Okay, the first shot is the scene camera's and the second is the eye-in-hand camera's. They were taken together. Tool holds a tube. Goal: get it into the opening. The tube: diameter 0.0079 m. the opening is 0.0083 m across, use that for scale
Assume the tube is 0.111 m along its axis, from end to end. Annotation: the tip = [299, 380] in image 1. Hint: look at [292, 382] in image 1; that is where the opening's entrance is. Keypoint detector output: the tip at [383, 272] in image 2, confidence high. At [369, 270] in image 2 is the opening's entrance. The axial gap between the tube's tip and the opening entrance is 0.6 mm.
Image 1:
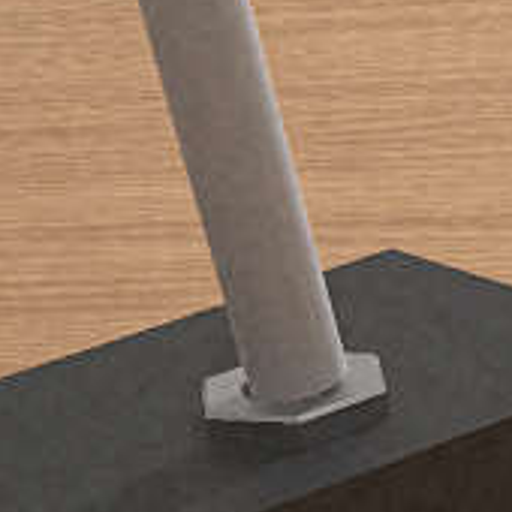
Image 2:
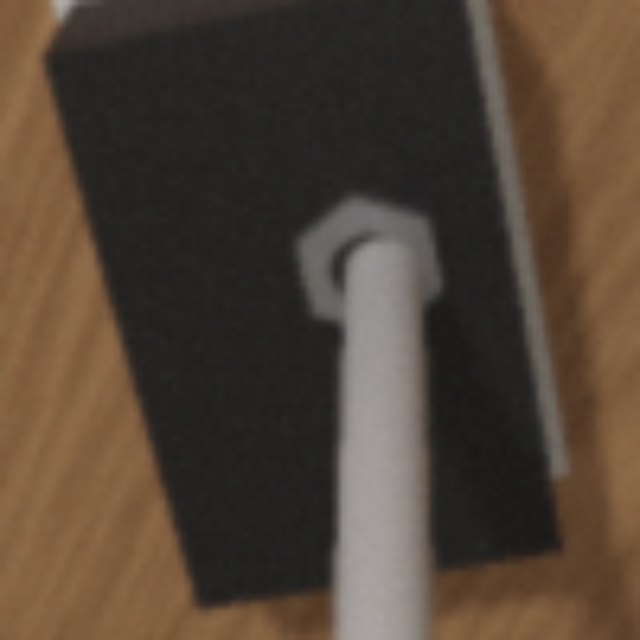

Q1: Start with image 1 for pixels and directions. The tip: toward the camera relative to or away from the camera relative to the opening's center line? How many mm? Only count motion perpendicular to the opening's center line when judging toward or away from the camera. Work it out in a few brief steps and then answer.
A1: Image 1: tip at [299, 380], opening at [292, 382]
Image 2: tip at [383, 272], opening at [369, 270]
Let g be the gap along the axis, d the offset away from image 1's camera, and s the offset to the right in image 1
s ≈ 0.5 mm
In image 1 it looks 0.1 mm out along the axis: 0.94 g + 0.33 d = 0.1
In image 2 it looks 1.5 mm across the axis (right is positive): -0.95 d + 0.31 s = 1.5
Solving: g = 0.6 mm, d = -1.4 mm
Answer: Toward, 1.4 mm
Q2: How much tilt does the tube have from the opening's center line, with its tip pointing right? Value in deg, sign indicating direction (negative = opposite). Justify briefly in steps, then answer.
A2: Tip at [299, 380]
20 mm back along its center line: [231, 138]
If it were straight, that would be at [259, 130]
The difference has a component of 28.0 px left
At about 13.33 px/mm, that's 28.0 / 13.33 = 2.1 mm
Its rear end leans asin(2.1 / 20) = 6° that way, so its tip points right
Answer: +6
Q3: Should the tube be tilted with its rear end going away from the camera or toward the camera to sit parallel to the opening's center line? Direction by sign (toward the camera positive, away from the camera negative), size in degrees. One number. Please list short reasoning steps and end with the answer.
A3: If it were straight, the tube would be seen about 70° from end-on
It's seen about 69° from end-on
Its rear end leans 70 - 69 = 1° toward the camera, so its tip points away from the camera
Answer: -1
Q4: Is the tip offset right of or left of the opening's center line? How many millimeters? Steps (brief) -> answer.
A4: Tip at [299, 380], opening at [292, 382]
Gap along the axis ≈ 0.6 mm
Pushed straight in, it lands at [300, 387]
Its miss has a component of 6.7 px right
Scale that way ≈ 12.66 px/mm
Offset = 6.7 / 12.66 = 0.5 mm
Answer: Right, 0.5 mm
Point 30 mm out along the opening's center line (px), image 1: [231, 2]
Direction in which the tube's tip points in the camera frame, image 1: [0.20, 0.84, 0.51]
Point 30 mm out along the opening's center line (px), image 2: [367, 400]
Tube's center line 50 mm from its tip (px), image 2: [383, 570]
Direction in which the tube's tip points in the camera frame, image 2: [0.00, -0.60, 0.80]
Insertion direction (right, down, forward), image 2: [0.00, -0.51, 0.86]
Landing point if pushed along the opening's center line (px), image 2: [383, 269]
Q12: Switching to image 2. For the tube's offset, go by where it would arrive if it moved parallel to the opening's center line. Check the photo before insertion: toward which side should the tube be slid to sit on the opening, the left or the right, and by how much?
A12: The left, 1.5 mm
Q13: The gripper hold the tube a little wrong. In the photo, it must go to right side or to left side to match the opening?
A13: Left side
